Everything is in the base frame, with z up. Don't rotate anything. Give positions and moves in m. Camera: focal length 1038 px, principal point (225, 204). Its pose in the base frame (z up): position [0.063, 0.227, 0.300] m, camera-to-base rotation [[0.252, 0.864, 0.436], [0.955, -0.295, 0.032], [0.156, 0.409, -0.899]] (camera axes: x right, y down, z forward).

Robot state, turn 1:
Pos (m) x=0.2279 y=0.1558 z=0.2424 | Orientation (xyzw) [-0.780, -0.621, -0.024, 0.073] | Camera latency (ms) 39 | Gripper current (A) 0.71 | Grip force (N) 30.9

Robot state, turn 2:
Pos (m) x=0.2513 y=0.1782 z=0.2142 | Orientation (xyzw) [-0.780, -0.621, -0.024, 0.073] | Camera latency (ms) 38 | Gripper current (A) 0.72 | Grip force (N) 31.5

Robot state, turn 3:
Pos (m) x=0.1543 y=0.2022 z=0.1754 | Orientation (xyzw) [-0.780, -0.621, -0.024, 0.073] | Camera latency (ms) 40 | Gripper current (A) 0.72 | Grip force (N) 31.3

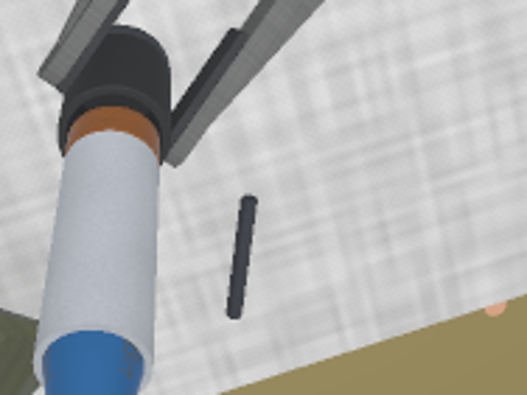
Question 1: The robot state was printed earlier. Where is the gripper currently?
x=0.1543 y=0.2022 z=0.1754
